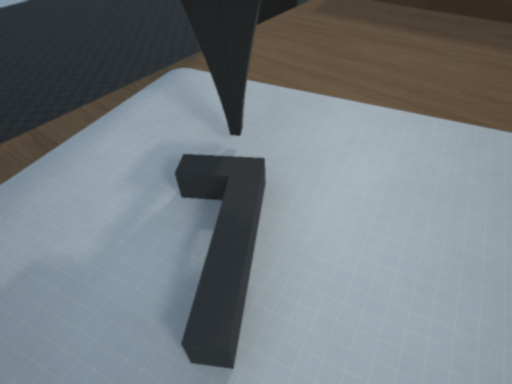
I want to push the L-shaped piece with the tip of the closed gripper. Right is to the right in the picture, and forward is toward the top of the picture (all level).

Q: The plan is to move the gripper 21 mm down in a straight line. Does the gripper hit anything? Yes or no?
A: Yes
